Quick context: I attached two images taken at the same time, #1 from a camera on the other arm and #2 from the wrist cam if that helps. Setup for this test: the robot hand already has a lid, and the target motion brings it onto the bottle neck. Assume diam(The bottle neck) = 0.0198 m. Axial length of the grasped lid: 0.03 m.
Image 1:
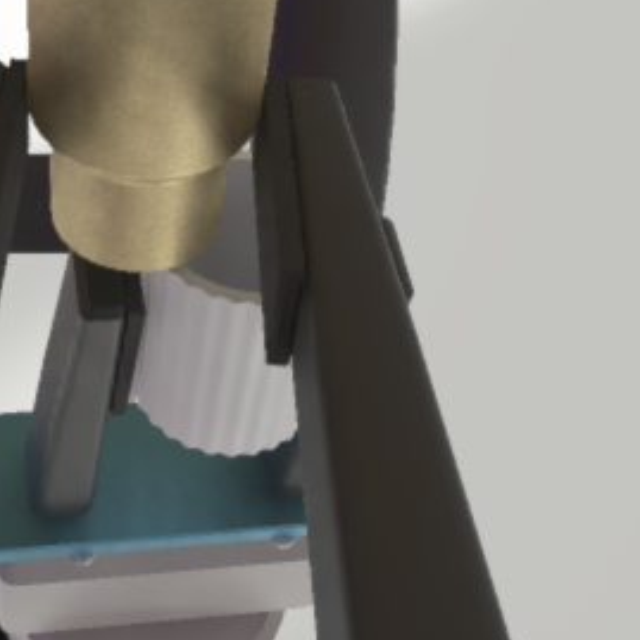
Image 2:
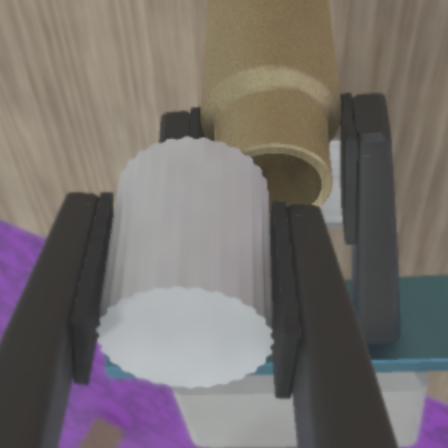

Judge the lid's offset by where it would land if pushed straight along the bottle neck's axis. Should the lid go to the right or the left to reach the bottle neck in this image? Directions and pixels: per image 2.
The right
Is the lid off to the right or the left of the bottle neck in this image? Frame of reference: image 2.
The left
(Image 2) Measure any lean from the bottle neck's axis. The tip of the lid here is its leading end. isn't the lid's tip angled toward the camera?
no
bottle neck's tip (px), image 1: (136,213)
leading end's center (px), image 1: (248,221)
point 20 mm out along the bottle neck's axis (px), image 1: (128,327)
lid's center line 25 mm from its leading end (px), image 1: (225,352)
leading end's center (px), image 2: (192,193)
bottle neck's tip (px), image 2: (272,187)
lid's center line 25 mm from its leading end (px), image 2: (185,314)
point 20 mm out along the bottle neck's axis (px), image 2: (275,286)
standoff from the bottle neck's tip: 1 mm
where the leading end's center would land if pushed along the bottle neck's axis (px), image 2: (192,190)
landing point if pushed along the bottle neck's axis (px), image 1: (249,216)
